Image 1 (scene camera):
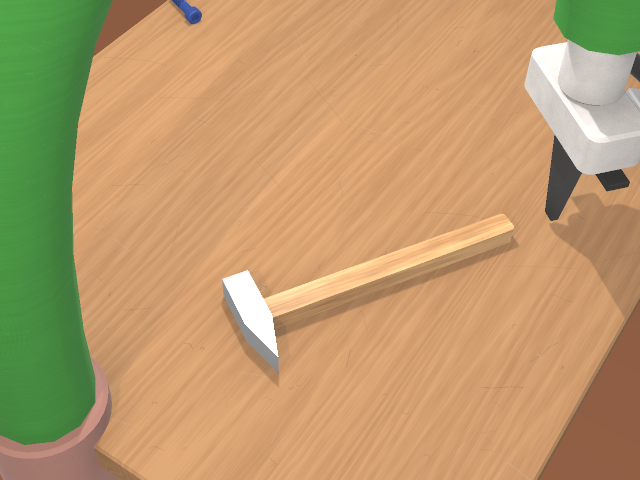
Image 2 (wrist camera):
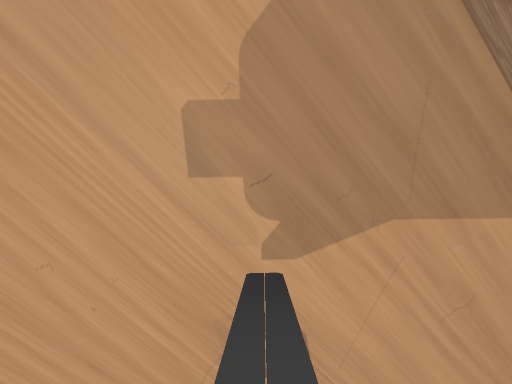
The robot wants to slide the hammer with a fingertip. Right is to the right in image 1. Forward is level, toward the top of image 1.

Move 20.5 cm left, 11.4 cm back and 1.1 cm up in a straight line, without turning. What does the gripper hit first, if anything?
The hammer
